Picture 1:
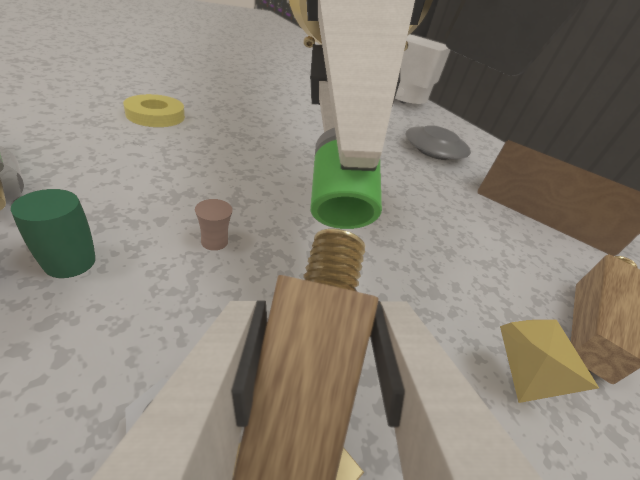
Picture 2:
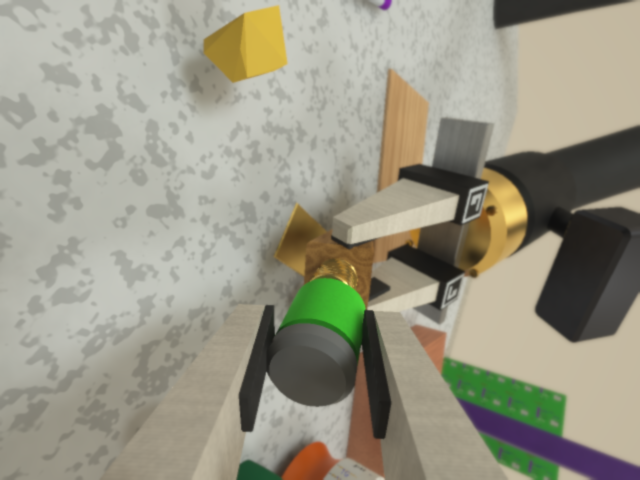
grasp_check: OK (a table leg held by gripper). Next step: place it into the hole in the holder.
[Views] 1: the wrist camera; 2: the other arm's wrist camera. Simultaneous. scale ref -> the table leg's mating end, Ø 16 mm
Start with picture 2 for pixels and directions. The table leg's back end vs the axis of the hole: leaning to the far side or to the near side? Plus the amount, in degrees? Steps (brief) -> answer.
Leading end at (328, 296)
50 mm back along its center line: (347, 255)
If it were straight, that would be at (349, 237)
The difference has a component of 16.3 px to the far side
At about 1.95 px/mm, that's 16.3 / 1.95 = 8.4 mm
Its back end leans asin(8.4 / 50) = 10° that way, so its leading end points to the near side
Answer: 10° to the far side
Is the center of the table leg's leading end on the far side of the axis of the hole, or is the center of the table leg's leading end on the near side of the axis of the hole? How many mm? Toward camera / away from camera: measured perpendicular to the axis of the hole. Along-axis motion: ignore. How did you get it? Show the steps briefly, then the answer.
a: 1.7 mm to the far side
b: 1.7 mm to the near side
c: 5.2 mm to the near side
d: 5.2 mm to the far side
Picture 2: leading end at (328, 296), hole at (329, 309)
Picture 1: leading end at (340, 241), hole at (345, 212)
Let g be the gap along the axis, d the offset away from picture 2's camera, and s the offset to the right in picture 2
s ≈ -1.8 mm
In picture 2 it looks 3.8 mm out along the axis: 0.59 g - 0.8 d - 0.01 s = 3.8
In picture 1 it looks 8.5 mm out along the axis: 0.85 g + 0.09 d - 0.52 s = 8.5
Solving: g = 8.7 mm, d = 1.7 mm
Answer: a
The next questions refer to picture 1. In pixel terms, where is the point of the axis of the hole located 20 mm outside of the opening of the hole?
(344, 274)
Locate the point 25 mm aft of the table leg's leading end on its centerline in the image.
(321, 323)
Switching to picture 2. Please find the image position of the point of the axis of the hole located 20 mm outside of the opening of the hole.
(340, 276)
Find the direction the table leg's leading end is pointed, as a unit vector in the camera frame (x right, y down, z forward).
[-0.20, 0.23, -0.95]
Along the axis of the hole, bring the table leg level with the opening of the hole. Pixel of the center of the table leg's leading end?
(322, 311)
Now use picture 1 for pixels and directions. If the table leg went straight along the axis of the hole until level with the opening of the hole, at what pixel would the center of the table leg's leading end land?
(340, 216)
